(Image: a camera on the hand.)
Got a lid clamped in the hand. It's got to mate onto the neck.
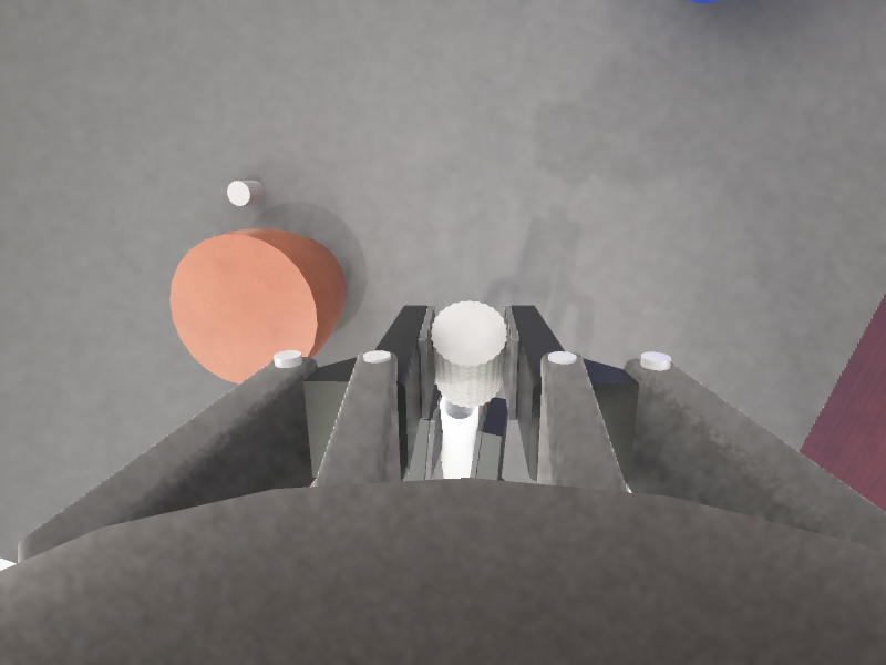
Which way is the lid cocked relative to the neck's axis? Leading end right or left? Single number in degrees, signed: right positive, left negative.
0
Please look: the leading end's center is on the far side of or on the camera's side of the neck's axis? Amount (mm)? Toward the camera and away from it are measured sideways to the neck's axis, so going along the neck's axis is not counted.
camera's side, 2.5 mm
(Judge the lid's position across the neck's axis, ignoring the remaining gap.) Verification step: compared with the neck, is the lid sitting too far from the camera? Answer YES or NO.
NO
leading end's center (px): x=468, y=376
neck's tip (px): x=459, y=404
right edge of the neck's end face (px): x=478, y=404
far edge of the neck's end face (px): x=459, y=387
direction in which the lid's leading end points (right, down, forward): [0.04, 0.53, 0.85]
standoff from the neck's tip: 22.9 mm
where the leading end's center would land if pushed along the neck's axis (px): x=468, y=412
